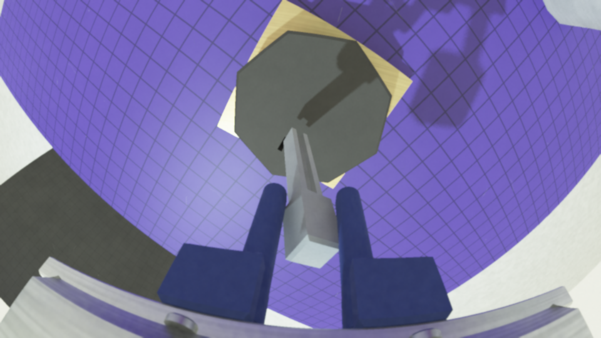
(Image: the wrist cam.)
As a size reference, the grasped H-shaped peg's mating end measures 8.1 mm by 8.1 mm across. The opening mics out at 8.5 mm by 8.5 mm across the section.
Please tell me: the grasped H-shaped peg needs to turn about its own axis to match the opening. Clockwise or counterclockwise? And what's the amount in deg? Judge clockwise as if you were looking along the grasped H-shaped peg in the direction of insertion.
0°
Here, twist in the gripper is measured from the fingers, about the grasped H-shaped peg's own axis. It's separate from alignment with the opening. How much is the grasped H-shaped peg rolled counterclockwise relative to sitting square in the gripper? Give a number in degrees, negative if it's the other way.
-30
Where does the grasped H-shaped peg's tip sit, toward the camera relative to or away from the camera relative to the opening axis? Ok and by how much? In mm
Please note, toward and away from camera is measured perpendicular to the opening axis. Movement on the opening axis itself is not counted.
toward, 11 mm
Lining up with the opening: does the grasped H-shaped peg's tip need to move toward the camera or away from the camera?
away
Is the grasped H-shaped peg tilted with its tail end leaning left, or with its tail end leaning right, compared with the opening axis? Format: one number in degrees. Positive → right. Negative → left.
10
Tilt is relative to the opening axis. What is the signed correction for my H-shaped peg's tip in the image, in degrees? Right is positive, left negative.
10°
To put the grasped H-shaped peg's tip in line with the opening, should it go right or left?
left
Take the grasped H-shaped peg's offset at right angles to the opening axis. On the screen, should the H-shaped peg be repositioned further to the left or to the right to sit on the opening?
It should be repositioned further to the left.
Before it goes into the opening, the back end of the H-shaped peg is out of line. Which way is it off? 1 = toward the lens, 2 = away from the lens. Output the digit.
2
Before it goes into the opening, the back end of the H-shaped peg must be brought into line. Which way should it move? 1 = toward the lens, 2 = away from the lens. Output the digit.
1
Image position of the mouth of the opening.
[288, 146]
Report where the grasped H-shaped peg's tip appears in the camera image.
[295, 137]
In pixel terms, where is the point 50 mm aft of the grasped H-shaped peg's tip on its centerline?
[307, 212]
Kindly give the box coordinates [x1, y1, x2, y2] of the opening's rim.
[277, 137, 298, 156]
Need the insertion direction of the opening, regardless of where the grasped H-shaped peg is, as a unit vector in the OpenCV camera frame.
[0.07, -0.48, 0.88]
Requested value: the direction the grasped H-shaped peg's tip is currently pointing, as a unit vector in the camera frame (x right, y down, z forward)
[-0.09, -0.56, 0.82]
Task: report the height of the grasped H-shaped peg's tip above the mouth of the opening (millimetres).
11 mm
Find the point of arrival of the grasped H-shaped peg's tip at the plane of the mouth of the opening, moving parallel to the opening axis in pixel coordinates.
[296, 129]
